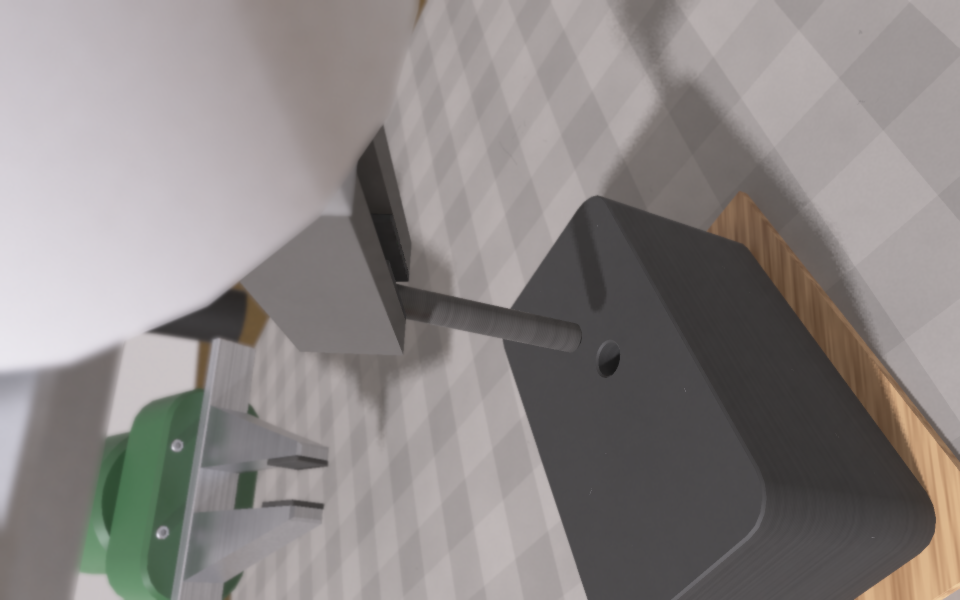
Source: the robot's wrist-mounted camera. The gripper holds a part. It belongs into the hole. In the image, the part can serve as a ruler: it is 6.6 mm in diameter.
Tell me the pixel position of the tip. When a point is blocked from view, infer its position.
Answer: (575, 338)
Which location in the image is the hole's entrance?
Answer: (607, 358)
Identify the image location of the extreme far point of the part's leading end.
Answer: (569, 337)
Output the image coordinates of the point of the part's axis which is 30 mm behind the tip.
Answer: (454, 312)
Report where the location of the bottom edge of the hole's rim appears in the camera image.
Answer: (604, 375)
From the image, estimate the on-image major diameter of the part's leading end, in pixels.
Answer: 24 px
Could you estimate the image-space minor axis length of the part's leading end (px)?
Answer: 13 px
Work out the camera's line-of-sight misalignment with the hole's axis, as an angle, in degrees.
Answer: 52 degrees
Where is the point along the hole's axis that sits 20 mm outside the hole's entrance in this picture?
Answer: (534, 343)
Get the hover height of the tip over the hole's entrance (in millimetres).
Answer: 9.3 mm
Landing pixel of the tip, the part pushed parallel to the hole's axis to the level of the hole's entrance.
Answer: (608, 345)
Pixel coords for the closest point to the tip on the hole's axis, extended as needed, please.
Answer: (574, 351)
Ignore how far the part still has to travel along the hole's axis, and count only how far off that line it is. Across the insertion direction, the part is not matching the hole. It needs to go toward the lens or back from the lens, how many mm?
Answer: Toward the lens, 0.7 mm.
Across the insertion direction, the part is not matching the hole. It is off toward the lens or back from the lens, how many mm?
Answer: Back from the lens, 0.7 mm.
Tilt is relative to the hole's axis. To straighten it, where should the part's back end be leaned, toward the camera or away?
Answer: It should be leaned toward the camera.
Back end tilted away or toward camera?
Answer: away
